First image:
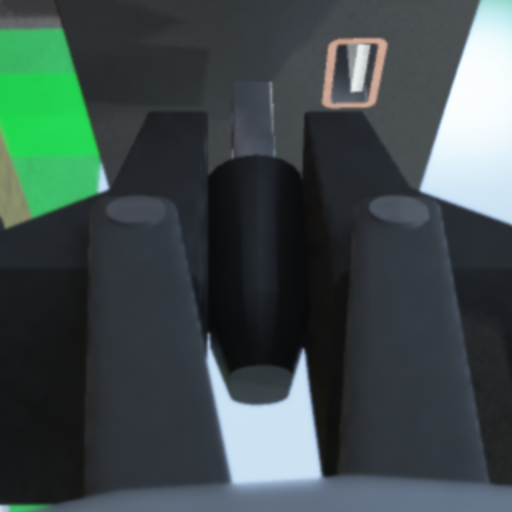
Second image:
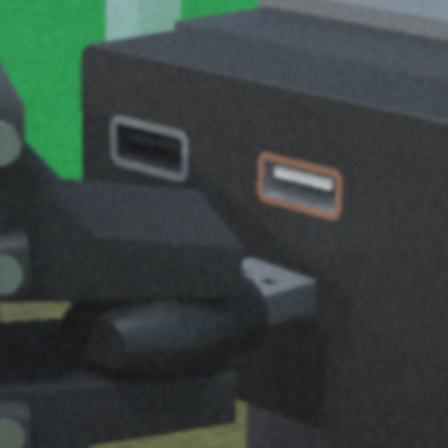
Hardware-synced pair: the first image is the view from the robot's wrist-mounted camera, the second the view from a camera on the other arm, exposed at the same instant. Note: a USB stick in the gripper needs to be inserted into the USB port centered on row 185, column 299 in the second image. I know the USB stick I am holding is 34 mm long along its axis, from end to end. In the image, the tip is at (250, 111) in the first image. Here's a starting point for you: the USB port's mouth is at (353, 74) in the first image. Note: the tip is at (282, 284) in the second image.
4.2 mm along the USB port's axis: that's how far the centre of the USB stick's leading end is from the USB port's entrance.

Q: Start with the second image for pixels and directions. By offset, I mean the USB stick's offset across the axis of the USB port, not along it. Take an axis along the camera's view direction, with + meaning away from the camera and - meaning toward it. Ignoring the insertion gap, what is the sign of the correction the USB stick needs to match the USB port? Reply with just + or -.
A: -
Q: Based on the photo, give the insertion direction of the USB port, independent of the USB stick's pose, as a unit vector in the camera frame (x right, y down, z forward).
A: [0.61, -0.33, 0.72]
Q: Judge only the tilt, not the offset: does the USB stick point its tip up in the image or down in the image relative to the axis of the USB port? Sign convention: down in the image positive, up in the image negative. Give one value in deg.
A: 2
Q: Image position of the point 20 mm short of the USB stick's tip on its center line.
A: (174, 314)
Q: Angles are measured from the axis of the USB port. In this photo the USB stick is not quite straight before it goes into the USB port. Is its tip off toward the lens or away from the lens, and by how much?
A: Toward the lens, 3°
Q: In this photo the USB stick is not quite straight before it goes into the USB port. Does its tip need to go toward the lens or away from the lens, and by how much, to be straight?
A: Away from the lens, 3°
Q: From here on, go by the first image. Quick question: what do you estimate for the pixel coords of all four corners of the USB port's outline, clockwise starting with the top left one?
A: (336, 43), (379, 42), (368, 102), (329, 103)
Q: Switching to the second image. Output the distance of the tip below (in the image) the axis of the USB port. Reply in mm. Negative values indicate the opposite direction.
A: 11.7
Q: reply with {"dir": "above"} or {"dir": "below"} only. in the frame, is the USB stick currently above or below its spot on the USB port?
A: {"dir": "below"}
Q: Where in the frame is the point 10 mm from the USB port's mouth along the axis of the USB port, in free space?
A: (250, 199)
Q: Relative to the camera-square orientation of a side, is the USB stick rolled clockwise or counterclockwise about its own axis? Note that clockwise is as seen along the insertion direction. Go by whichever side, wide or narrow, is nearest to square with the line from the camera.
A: clockwise
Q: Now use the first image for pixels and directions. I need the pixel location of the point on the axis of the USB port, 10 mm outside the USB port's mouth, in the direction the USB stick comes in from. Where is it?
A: (359, 146)
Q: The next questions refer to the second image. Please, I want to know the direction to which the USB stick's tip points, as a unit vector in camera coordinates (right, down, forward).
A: [0.65, -0.30, 0.70]
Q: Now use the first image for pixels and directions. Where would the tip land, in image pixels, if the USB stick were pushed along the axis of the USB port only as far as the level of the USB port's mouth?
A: (249, 82)
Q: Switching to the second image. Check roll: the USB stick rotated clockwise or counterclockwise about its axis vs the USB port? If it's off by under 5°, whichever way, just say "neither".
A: neither
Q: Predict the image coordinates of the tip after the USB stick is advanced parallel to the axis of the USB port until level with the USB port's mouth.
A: (302, 277)
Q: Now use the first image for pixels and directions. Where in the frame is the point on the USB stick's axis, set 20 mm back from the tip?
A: (255, 262)
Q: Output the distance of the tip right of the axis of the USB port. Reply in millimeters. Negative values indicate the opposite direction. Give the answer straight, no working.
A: -12.4
